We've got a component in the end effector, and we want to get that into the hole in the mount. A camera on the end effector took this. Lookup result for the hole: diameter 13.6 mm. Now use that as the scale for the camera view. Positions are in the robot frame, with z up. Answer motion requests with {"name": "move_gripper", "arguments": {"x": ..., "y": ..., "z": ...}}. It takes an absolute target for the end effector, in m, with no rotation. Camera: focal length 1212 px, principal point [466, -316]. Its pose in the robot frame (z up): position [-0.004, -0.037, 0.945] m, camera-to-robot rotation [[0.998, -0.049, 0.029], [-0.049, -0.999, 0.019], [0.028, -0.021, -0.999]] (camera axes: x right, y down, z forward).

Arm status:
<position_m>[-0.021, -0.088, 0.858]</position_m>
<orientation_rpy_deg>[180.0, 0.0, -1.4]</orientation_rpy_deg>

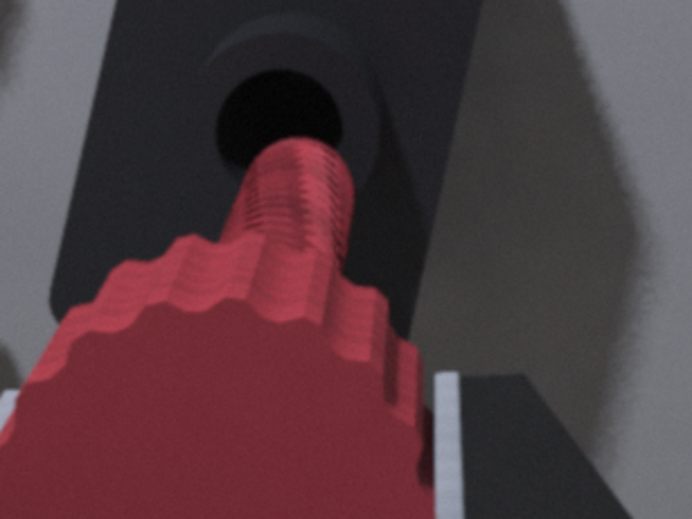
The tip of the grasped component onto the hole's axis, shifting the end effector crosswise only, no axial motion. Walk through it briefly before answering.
Now at [-0.021, -0.088, 0.858]
Move by [-0.002, 0.006, 0.000]
x: -0.021 - 0.002 = -0.023
y: -0.088 + 0.006 = -0.082
z: 0.858 + 0.000 = 0.858
Answer: {"name": "move_gripper", "arguments": {"x": -0.023, "y": -0.082, "z": 0.858}}

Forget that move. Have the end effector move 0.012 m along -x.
{"name": "move_gripper", "arguments": {"x": -0.033, "y": -0.088, "z": 0.858}}
